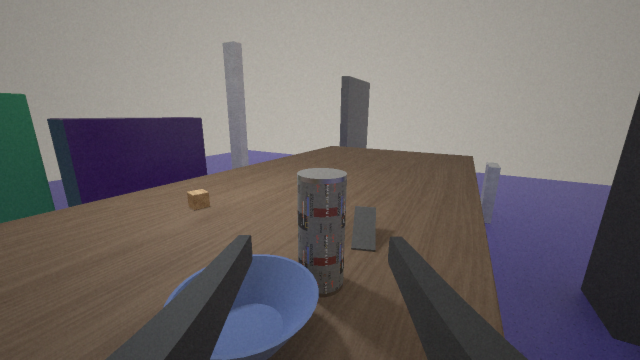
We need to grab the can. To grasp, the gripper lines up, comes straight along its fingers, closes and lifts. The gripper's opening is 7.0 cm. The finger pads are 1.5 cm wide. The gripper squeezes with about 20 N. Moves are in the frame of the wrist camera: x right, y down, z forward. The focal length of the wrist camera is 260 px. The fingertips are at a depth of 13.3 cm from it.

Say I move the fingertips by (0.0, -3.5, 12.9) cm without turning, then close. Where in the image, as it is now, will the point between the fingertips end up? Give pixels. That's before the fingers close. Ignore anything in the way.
(320, 180)

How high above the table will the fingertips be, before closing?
13.0 cm

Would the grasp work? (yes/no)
no

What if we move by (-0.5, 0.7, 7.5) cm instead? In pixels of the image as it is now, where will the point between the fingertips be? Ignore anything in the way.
(314, 232)

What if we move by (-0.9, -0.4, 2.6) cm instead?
(305, 229)

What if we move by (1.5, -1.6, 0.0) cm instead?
(348, 216)

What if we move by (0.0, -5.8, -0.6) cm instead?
(320, 132)
